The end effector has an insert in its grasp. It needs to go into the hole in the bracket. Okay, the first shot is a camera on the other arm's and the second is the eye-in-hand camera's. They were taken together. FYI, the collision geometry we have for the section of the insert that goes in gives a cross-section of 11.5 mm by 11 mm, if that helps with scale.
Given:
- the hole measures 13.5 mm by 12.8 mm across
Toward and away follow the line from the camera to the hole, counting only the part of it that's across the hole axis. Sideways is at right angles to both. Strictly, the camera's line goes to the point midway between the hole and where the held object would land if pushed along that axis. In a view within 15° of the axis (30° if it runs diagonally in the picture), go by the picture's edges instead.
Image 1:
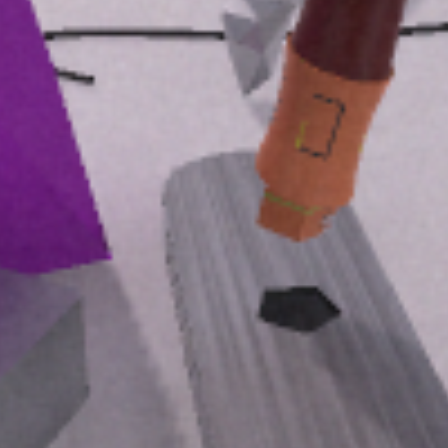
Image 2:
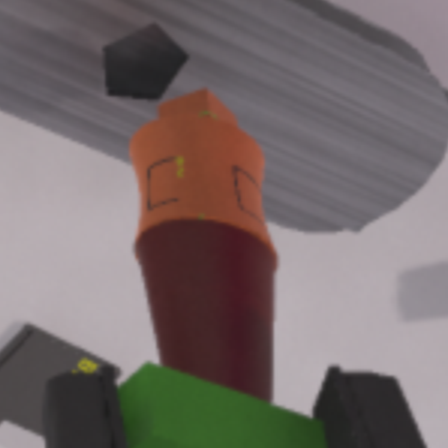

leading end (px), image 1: (289,223)
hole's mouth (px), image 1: (297,308)
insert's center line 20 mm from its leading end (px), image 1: (326,99)
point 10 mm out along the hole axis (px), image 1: (302,253)
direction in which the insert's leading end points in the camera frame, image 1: [-0.14, 0.79, 0.59]
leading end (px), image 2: (192,117)
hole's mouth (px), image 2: (142,65)
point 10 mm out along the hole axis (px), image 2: (152,100)
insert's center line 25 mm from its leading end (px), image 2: (205,247)
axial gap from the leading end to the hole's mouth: 11.6 mm
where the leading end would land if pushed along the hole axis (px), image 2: (179,76)
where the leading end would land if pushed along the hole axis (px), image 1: (284,286)
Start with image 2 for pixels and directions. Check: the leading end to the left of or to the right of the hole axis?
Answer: right
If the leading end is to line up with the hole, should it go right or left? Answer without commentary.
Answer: left
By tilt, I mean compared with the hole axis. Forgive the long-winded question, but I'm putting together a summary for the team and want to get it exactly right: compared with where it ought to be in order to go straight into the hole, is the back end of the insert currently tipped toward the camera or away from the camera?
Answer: Away
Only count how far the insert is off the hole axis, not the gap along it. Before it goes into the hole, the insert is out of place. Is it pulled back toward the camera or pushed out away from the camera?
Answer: Pushed out
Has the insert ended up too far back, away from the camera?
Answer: Yes
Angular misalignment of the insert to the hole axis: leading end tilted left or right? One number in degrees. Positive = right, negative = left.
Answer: +8
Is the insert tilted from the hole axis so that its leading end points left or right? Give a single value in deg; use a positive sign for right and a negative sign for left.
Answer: +8
